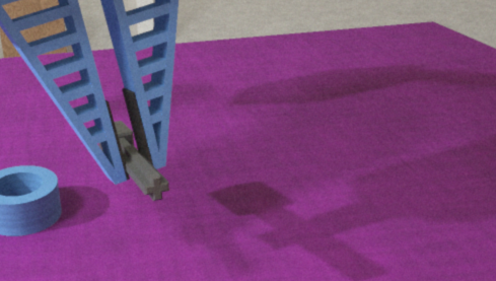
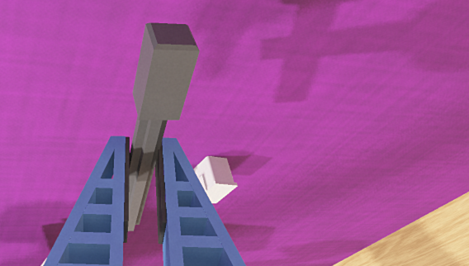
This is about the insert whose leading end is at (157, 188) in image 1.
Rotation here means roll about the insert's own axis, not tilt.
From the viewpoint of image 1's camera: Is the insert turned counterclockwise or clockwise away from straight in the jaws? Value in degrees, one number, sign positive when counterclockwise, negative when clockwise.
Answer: -8.8
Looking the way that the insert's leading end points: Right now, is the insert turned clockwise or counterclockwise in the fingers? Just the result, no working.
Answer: Counterclockwise
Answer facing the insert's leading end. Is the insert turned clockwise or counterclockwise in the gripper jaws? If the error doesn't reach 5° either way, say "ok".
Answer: Clockwise
